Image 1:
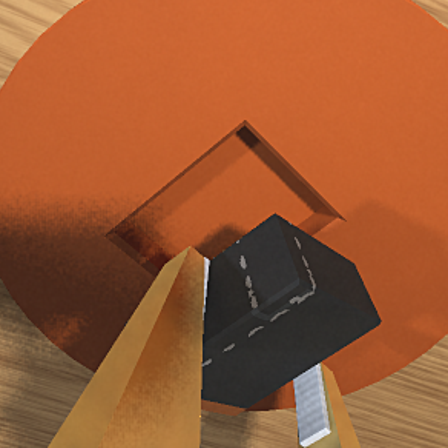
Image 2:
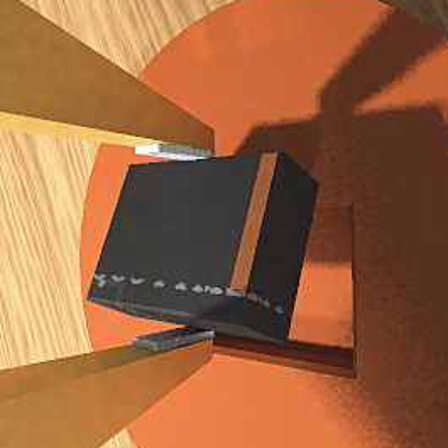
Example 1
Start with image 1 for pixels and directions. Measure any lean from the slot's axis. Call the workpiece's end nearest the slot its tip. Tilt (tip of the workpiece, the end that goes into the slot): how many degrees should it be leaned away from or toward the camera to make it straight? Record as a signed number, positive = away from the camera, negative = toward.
16°
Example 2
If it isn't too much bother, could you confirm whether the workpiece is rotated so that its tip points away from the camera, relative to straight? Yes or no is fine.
No
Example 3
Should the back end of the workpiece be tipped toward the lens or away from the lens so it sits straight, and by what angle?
Toward the lens, 16°
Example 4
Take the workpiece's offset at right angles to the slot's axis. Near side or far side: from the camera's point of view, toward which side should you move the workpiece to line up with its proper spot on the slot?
Near side
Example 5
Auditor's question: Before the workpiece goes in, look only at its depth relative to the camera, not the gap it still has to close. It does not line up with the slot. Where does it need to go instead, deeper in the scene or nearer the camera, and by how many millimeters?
Nearer the camera, 6.3 mm
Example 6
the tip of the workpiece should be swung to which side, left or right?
right
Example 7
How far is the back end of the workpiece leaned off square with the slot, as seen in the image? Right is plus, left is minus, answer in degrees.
15°
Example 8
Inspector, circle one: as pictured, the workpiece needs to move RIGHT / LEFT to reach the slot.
Left
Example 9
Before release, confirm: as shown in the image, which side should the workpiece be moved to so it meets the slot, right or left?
Left
